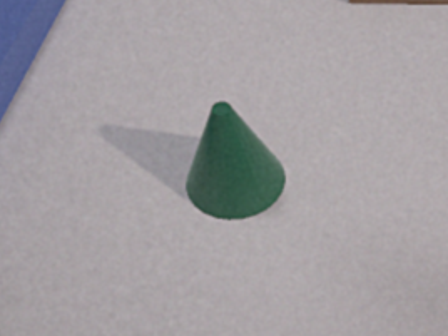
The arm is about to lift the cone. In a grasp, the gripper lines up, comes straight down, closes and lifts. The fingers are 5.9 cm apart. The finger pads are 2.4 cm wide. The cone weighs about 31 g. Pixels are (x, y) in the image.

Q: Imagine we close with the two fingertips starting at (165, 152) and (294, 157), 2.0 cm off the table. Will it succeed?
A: Yes
